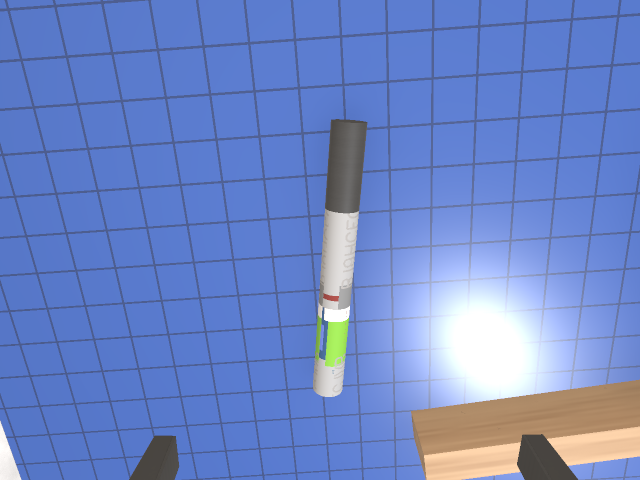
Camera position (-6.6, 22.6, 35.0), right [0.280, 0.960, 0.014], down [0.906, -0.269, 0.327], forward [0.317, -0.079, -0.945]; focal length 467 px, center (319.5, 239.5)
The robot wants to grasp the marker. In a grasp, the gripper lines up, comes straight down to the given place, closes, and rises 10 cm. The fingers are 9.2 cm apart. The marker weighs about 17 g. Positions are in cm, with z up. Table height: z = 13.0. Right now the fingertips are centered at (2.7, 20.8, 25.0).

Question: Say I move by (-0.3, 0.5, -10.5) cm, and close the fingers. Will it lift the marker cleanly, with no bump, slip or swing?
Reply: No.

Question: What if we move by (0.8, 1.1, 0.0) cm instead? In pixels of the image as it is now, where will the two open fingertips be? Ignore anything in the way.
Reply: (225, 465) and (561, 463)
